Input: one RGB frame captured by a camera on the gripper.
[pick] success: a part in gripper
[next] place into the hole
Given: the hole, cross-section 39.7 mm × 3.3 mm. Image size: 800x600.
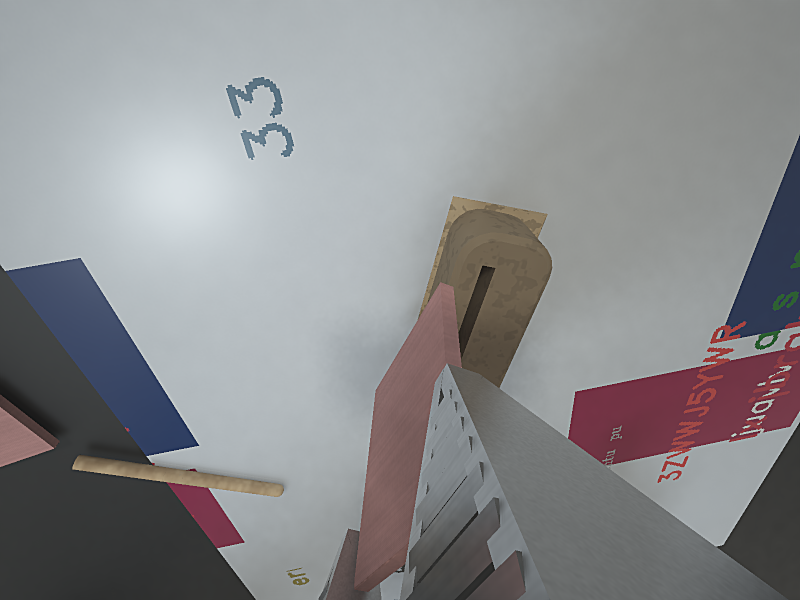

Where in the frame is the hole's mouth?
(464, 333)
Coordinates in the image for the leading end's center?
(409, 344)
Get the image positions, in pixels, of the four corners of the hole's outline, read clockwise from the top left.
(482, 265), (495, 268), (450, 389), (438, 388)
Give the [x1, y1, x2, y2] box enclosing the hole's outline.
[438, 265, 495, 389]
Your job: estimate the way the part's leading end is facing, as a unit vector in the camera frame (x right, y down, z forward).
[0.04, -0.64, 0.77]
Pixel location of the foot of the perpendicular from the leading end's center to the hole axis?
(470, 357)
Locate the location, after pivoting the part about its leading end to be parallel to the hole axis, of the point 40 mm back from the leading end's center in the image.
(415, 506)
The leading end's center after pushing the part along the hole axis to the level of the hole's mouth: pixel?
(408, 321)
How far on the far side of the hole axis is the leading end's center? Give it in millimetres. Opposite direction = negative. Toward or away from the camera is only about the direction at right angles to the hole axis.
-6.3
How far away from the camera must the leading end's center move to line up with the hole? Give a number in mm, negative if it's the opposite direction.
6.3
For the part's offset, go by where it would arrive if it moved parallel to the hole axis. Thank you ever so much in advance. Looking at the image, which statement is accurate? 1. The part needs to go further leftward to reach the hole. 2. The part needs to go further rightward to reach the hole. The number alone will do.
2
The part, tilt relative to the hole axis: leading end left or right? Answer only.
right
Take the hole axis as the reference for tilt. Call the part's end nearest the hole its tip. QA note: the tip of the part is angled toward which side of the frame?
Right
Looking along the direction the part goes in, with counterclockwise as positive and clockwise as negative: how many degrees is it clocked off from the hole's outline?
-9.9°
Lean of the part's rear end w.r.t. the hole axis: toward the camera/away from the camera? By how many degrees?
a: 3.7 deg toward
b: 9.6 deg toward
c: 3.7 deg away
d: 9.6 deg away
d
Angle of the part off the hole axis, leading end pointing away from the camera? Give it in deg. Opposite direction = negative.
-9.6
